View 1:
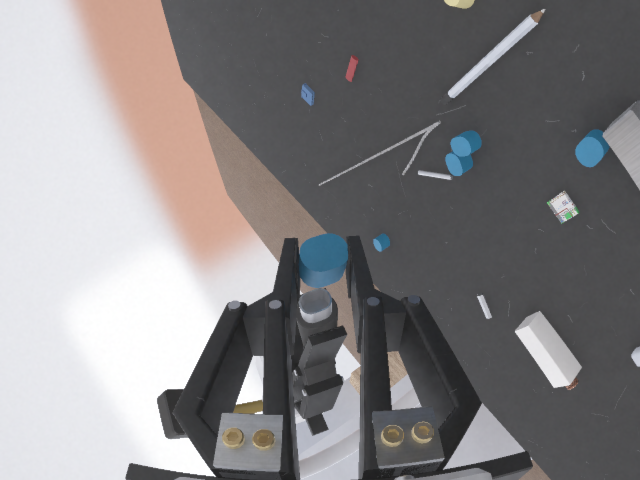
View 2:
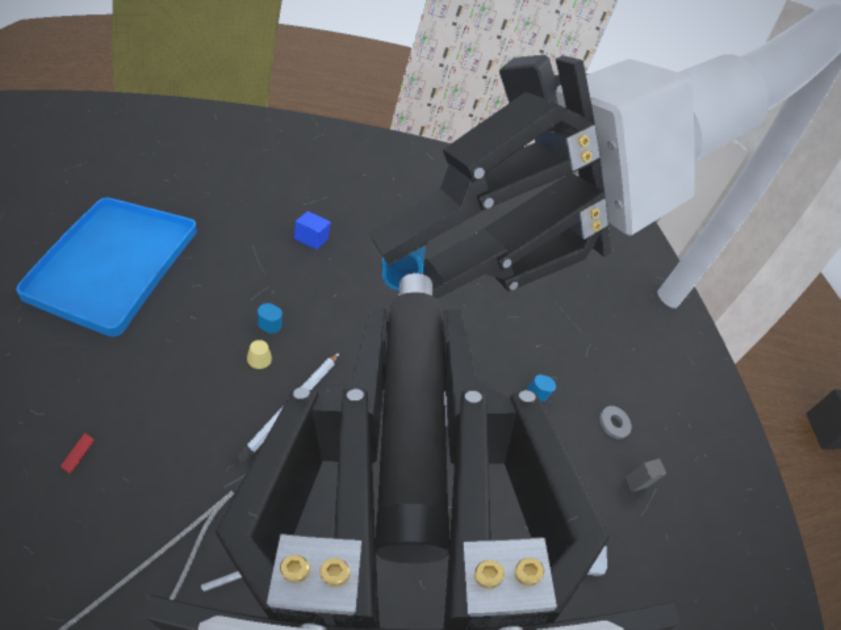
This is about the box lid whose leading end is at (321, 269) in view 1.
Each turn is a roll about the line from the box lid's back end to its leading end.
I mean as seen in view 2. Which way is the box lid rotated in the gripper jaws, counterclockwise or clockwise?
Clockwise
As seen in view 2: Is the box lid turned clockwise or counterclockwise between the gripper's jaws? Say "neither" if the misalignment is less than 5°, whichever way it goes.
Clockwise
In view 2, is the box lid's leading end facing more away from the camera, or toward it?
Toward
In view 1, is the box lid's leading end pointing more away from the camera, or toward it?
Away
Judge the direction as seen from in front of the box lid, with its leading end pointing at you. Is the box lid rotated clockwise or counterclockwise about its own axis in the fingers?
Clockwise
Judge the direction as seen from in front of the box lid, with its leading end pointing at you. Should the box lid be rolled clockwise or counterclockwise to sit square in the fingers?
Counterclockwise
